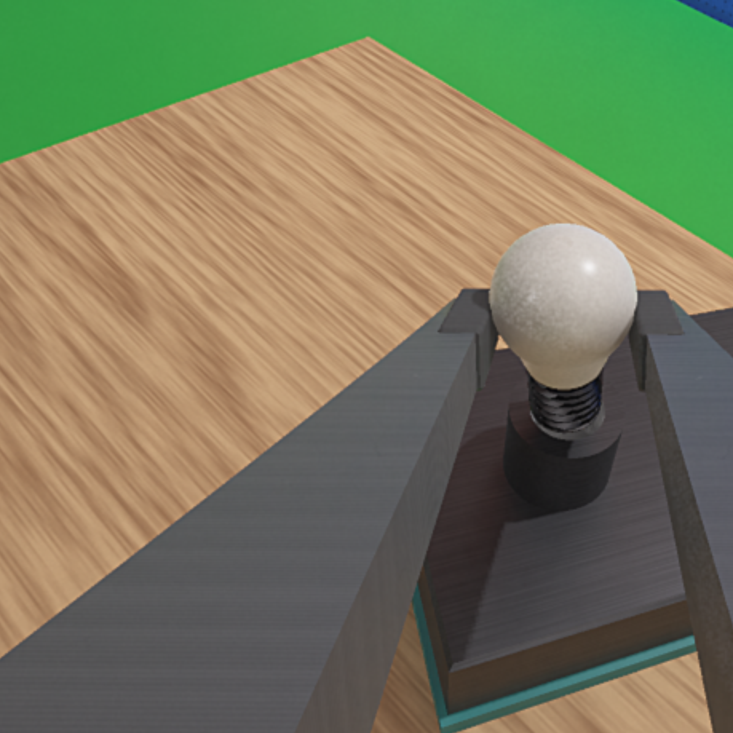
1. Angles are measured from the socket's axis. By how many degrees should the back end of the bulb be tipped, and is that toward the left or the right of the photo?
7°, toward the right.
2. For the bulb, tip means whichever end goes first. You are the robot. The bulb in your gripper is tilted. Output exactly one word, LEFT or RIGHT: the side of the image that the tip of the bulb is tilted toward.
RIGHT
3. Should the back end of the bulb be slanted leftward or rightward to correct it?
It should be slanted rightward.
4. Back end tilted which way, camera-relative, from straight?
Toward the camera.
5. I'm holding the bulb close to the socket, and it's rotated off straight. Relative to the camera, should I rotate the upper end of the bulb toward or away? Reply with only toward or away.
away
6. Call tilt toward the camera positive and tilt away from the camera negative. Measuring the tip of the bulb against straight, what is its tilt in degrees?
-3°
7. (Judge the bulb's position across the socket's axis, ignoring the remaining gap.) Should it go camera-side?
No.
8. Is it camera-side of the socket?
Yes.
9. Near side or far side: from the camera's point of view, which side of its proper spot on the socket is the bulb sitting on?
Near side
